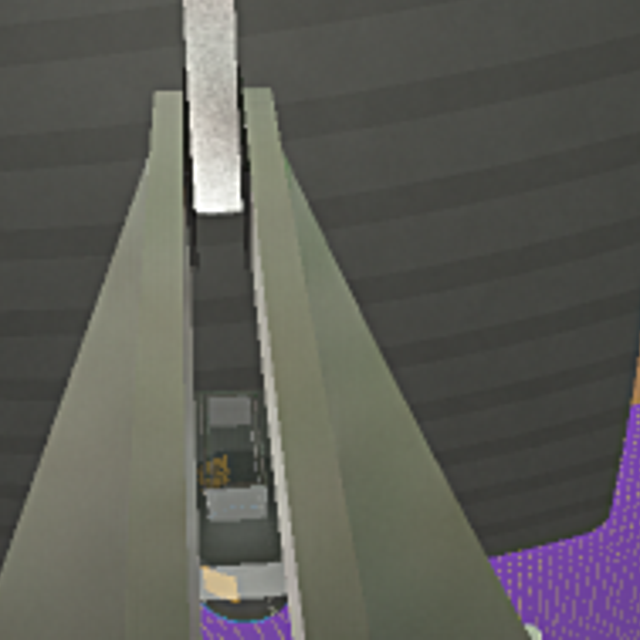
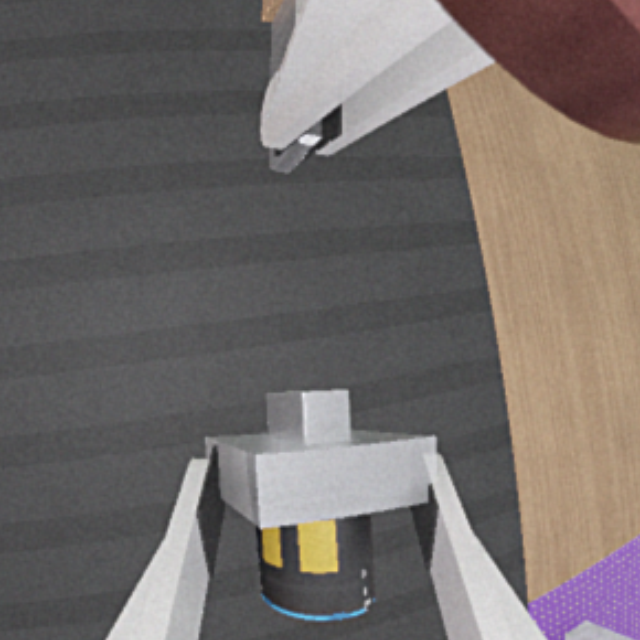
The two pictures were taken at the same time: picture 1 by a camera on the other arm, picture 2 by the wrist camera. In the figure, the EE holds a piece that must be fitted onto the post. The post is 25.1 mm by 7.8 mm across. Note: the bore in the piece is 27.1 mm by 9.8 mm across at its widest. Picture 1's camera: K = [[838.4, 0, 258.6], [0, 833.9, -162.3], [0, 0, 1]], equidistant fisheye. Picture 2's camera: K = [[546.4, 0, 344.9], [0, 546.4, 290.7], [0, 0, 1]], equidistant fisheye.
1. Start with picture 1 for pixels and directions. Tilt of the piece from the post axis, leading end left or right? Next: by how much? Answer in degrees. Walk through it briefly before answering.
Leading end at (231, 438)
50 mm back along its center line: (242, 549)
If it were straight, that would be at (239, 550)
The difference has a component of 2.8 px right
At about 3.92 px/mm, that's 2.8 / 3.92 = 0.7 mm
Its rear end leans asin(0.7 / 50) = 1° that way, so its leading end points left
Answer: 1° left
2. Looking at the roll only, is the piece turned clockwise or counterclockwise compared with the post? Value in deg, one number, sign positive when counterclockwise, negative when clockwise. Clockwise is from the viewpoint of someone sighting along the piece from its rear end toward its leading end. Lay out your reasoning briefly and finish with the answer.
Across its leading end, its midline runs from (202, 439) to (260, 435)
Matched to the post, that would run from (202, 439) to (260, 436)
So it's rolled about 1° clockwise
Answer: -1
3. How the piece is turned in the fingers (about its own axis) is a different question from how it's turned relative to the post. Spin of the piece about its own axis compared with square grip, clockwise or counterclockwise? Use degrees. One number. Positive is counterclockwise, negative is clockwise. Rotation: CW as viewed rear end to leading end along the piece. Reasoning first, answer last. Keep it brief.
Across its leading end, its midline runs from (202, 439) to (260, 435)
Square in the fingers, that would run from (204, 431) to (259, 443)
So it's rolled about 22° clockwise
Answer: -22
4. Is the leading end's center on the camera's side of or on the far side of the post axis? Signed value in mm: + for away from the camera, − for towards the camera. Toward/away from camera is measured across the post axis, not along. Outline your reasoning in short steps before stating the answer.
Picture 1: leading end at (231, 438), post at (217, 183)
Picture 2: leading end at (304, 391), post at (294, 159)
Let g be the gap along the axis, d the offset away from picture 1's camera, and s the offset to the right in picture 1
s ≈ -0.2 mm
In picture 1 it looks 60.6 mm out along the axis: 0.85 g - 0.52 d = 60.6
In picture 2 it looks 61.3 mm out along the axis: 0.9 g + 0.4 d + 0.15 s = 61.3
Solving: g = 69.5 mm, d = -3.0 mm
Answer: -3.0
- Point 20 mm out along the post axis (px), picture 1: (221, 267)
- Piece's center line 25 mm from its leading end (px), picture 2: (309, 482)
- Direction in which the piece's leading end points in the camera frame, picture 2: [-0.06, -0.98, 0.18]
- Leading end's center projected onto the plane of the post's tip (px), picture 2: (297, 154)
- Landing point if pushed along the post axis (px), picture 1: (216, 192)
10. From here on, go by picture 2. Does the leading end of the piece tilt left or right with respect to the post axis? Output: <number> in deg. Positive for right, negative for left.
-1
